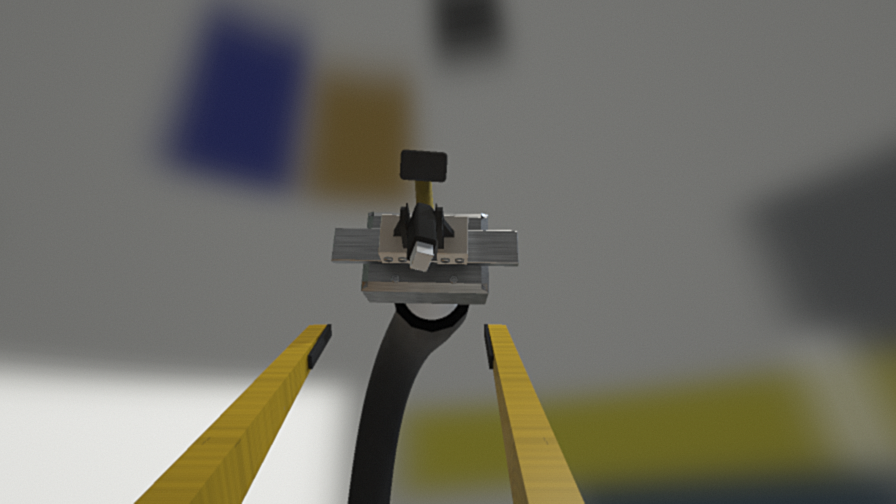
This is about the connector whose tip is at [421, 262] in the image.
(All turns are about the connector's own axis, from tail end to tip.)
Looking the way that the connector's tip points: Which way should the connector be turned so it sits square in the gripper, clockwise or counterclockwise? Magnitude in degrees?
Clockwise, 19.2°
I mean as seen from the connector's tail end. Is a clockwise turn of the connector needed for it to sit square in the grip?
Yes
